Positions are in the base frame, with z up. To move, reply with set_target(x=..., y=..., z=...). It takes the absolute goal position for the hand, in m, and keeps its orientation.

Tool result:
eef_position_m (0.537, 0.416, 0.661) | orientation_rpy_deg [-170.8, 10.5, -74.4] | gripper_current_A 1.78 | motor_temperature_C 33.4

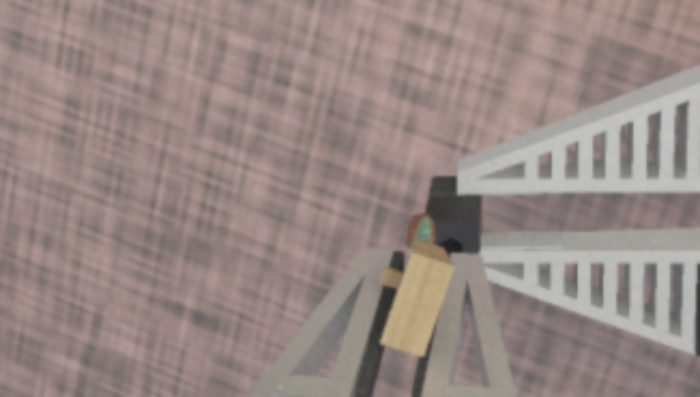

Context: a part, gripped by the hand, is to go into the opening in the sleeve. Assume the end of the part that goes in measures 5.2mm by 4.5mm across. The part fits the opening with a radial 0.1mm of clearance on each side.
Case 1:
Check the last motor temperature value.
33.4 C
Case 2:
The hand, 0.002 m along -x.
set_target(x=0.535, y=0.416, z=0.661)
